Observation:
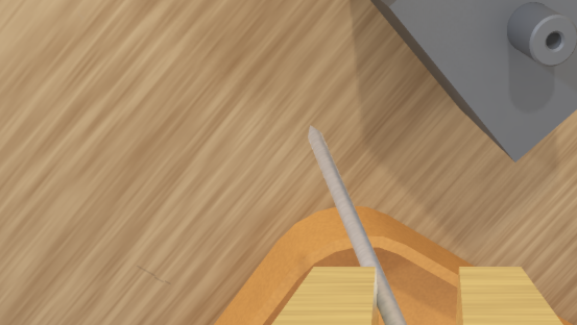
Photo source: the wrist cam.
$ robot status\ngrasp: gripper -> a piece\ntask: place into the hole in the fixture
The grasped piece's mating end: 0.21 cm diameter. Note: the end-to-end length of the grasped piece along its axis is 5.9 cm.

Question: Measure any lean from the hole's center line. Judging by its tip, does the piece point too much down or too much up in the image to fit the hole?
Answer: up
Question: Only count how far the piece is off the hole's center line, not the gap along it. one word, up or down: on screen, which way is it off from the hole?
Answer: down
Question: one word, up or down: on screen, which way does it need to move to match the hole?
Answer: up
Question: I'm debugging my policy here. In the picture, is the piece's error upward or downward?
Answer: Downward
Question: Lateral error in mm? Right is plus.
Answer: -39.7 mm
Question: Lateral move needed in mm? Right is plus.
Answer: 39.7 mm
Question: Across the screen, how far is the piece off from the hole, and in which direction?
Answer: 39.7 mm to the left
